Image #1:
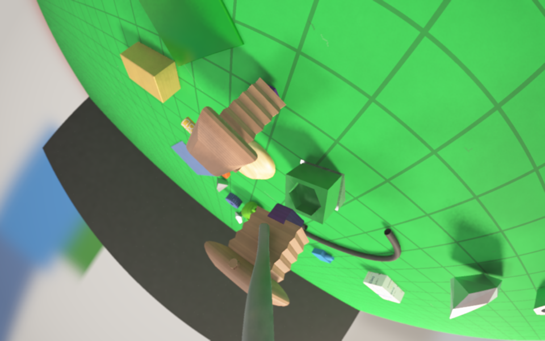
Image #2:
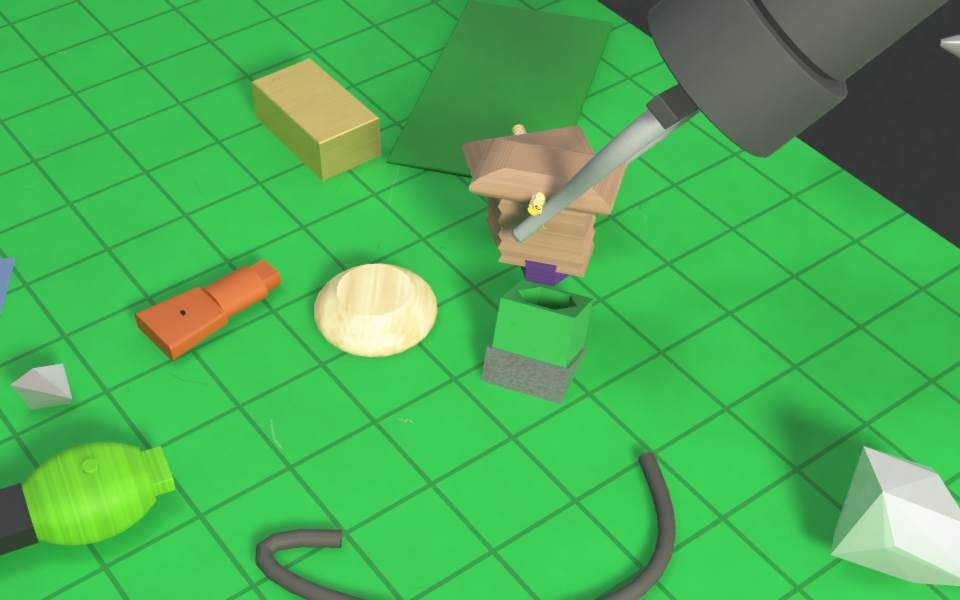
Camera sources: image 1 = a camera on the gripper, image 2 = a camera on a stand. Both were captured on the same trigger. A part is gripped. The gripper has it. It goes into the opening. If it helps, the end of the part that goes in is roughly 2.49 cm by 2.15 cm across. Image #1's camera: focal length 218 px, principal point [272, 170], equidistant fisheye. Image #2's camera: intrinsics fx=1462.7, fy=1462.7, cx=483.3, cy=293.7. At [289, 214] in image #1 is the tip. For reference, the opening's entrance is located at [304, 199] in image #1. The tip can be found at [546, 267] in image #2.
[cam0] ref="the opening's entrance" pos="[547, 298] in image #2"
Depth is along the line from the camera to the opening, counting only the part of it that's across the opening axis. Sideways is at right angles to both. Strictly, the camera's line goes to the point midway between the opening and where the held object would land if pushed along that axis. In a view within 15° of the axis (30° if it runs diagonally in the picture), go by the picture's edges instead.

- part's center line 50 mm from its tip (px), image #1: [244, 275]
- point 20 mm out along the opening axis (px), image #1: [287, 214]
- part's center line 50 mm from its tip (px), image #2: [548, 173]
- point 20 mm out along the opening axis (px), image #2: [556, 254]
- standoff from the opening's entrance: 14.6 mm
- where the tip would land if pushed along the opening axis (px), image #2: [540, 299]
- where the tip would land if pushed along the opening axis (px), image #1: [301, 203]
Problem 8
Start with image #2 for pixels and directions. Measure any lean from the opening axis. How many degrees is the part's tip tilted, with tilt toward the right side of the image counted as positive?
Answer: 6.8°
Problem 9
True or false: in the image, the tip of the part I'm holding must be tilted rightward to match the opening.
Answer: False
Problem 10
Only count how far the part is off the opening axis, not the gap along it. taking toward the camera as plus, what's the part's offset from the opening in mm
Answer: +3.7 mm
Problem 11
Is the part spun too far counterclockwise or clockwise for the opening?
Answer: Counterclockwise
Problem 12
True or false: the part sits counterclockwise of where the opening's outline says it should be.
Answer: True.
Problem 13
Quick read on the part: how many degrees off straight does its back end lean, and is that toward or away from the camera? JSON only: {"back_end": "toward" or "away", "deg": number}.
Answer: {"back_end": "toward", "deg": 23.8}
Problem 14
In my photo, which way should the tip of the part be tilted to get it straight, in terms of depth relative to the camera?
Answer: Toward the camera
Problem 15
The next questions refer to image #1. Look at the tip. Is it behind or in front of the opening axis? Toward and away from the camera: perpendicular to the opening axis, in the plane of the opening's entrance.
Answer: behind
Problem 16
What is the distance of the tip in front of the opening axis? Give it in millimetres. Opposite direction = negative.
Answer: -4.7
